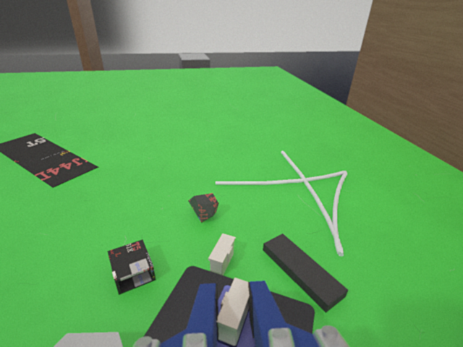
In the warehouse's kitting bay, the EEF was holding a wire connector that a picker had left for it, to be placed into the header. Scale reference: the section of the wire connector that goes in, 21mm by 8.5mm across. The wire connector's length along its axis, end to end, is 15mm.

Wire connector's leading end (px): [234, 320]
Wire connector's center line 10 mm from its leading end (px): [235, 307]
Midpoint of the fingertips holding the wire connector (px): [233, 301]
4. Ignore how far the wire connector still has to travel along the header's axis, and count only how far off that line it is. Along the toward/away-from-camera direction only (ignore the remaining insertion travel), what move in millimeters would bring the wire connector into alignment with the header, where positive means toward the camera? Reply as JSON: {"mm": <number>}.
{"mm": 1}
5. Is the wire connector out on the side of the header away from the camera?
Yes
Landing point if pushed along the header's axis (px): [234, 321]
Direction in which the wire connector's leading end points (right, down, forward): [-0.03, 0.85, 0.53]
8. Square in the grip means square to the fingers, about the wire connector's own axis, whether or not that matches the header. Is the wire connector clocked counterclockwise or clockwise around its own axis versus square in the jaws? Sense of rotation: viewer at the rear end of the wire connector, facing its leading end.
Clockwise
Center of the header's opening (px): [234, 322]
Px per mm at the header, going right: 2.2
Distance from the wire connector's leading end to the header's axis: 1 mm
